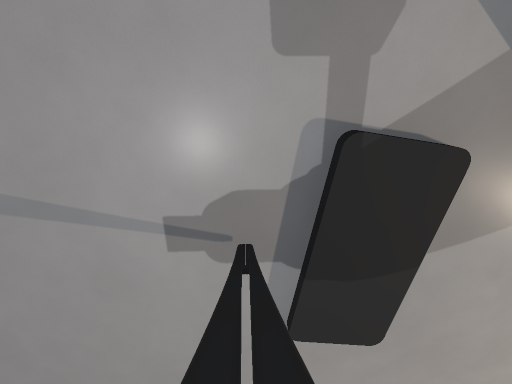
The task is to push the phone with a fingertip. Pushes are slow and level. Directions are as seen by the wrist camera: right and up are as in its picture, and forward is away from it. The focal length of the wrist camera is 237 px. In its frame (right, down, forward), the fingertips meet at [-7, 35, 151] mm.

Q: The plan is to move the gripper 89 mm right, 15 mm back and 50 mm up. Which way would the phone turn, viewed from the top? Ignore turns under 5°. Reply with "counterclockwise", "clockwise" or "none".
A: clockwise
